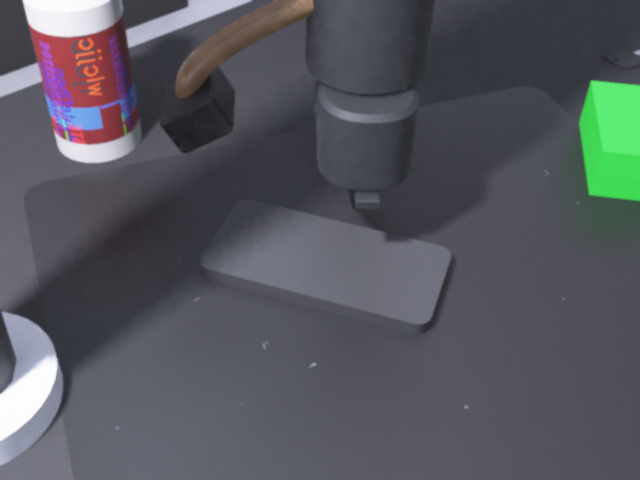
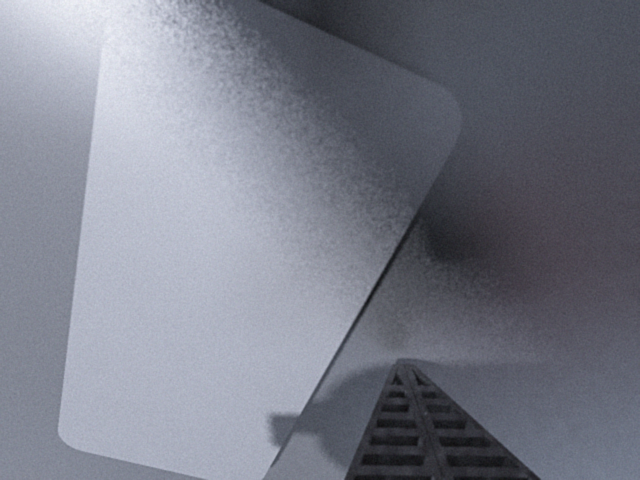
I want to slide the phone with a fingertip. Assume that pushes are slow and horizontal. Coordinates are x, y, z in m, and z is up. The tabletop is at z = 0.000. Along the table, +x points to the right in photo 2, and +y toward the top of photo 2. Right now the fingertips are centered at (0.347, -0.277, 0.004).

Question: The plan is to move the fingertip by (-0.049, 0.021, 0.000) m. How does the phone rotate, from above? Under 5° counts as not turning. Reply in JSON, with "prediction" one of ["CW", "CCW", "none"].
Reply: {"prediction": "none"}

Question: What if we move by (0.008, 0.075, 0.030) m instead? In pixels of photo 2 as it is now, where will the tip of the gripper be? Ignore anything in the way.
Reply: (567, 131)

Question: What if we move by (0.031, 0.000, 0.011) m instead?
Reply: (528, 403)
